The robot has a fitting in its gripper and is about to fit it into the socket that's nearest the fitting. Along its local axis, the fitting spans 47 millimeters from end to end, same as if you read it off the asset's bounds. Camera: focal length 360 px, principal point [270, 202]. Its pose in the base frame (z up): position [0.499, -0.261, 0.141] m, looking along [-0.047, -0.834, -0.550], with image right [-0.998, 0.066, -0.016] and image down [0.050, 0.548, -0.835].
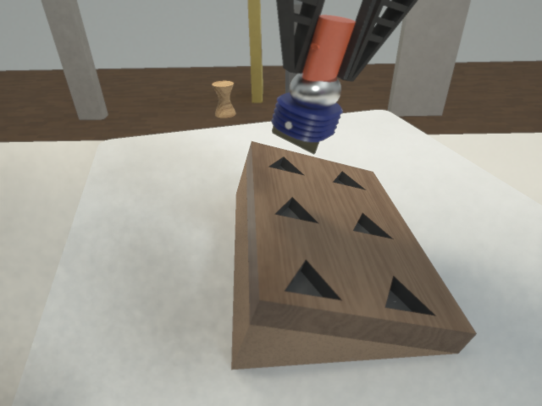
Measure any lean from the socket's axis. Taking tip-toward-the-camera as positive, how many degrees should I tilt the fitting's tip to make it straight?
3 degrees
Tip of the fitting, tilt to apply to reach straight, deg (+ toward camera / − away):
3°
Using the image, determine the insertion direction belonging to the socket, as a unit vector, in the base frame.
[0.30, 0.00, -0.95]
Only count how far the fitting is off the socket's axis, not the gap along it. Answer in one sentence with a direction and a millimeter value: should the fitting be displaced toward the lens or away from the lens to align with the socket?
It should be displaced 5.0 mm away from the lens.
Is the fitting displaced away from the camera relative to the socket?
No
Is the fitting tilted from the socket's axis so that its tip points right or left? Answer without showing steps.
Right
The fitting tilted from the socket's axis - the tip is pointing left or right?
Right
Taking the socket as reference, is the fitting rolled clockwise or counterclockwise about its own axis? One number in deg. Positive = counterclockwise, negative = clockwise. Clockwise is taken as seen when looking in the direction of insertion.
-36
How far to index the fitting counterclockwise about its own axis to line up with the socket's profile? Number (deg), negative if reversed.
36
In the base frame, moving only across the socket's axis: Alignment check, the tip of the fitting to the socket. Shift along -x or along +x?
-x
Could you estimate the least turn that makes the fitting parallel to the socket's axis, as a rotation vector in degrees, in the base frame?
[2, -3, 1]
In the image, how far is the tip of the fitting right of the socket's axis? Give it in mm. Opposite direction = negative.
-9.8
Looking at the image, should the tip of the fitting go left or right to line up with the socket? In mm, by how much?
Right, 9.8 mm
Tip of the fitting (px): [299, 140]
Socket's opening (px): [295, 211]
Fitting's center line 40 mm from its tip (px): [331, 41]
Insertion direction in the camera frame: [-0.29, 0.81, 0.51]
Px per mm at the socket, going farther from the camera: 1.1
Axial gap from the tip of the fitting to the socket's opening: 35.9 mm
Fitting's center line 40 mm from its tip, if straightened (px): [335, 41]
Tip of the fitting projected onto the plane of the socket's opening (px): [274, 208]
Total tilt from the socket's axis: 4°
